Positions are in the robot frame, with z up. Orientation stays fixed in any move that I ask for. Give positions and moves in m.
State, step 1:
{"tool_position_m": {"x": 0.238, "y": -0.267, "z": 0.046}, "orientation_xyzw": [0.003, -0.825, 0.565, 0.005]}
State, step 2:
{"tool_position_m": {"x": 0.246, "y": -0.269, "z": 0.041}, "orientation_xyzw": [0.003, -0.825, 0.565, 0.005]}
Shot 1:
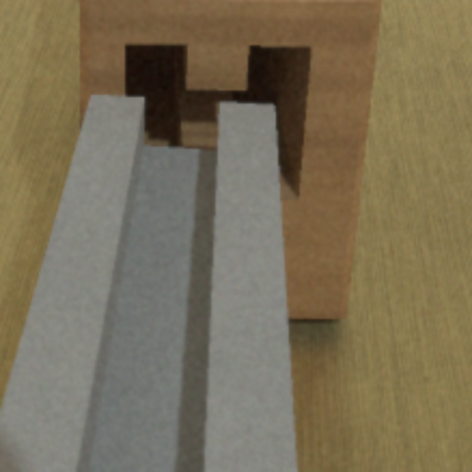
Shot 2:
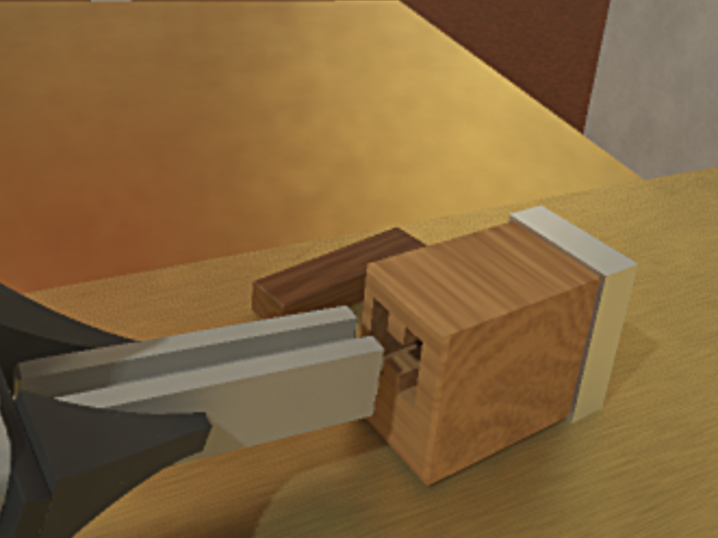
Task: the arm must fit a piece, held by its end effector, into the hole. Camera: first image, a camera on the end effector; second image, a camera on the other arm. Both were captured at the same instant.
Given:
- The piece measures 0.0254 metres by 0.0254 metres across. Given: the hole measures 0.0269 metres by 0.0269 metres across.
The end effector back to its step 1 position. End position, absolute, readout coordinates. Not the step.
{"x": 0.238, "y": -0.267, "z": 0.046}
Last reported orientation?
[0.003, -0.825, 0.565, 0.005]
